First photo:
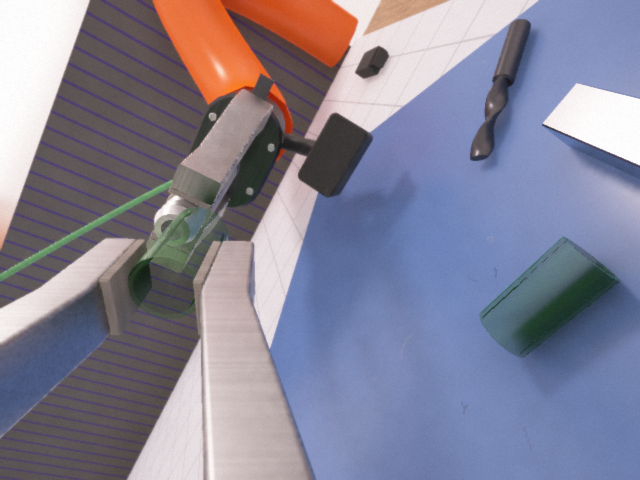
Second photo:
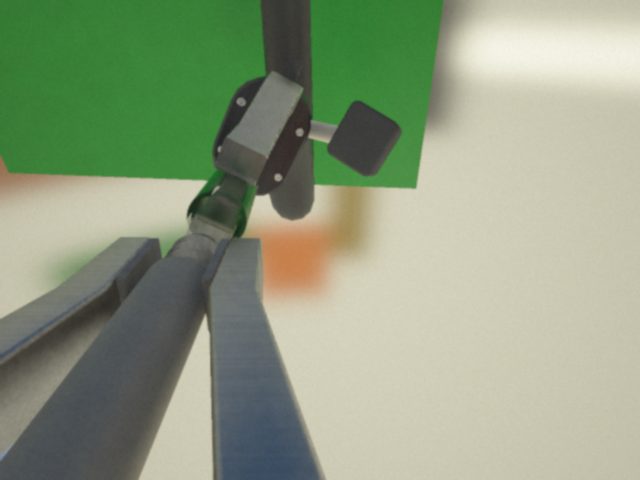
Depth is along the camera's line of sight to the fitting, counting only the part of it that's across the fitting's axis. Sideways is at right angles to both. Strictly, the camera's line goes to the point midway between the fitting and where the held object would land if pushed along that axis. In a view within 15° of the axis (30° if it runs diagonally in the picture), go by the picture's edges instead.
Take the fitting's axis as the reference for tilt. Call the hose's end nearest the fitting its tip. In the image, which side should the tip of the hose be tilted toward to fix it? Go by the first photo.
Left
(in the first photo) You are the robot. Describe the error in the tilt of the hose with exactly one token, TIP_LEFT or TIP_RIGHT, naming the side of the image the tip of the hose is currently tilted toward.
TIP_RIGHT
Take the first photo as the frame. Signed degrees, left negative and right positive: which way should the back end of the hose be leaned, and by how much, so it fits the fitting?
+2°
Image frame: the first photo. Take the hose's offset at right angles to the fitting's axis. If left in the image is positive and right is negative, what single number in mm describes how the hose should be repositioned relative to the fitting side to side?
+11 mm
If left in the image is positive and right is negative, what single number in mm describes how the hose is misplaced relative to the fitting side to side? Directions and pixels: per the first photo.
-11 mm
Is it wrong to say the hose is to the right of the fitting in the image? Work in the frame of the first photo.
No
